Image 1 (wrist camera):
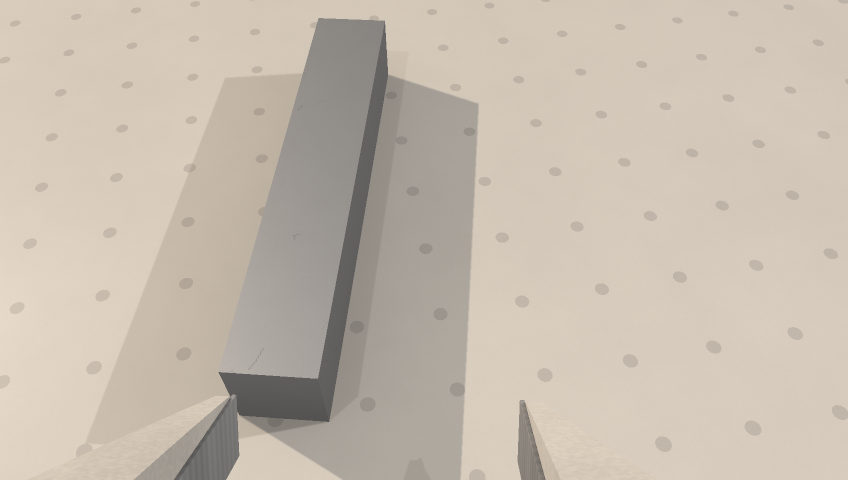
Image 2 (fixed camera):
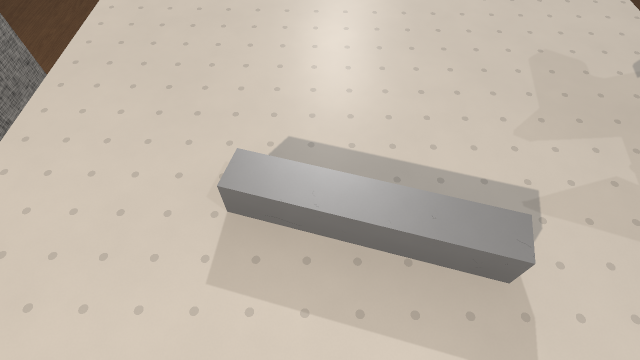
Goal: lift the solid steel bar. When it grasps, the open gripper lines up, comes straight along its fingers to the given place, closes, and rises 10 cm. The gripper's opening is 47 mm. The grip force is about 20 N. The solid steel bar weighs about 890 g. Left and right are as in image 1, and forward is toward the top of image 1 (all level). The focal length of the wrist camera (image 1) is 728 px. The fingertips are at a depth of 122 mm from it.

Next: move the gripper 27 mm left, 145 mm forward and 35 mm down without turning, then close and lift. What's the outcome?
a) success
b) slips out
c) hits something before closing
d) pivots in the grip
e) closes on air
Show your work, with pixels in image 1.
Open fingertips: (248, 55) and (390, 56)
Their height above the table: 50 mm
Way in: clear.
Between the pads: nothing. They close 25 mm to the side of it.
Answer: e
